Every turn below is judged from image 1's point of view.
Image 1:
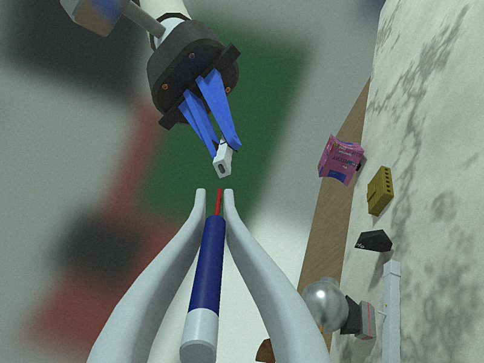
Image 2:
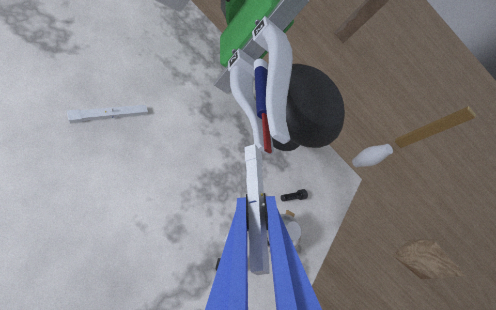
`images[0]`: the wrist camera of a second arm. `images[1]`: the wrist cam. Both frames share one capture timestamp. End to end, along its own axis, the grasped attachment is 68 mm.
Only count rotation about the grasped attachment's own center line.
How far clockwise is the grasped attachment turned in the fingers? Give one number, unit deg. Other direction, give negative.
+22
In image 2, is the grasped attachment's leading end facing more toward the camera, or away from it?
away
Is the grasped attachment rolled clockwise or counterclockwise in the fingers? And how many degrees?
clockwise, 22°
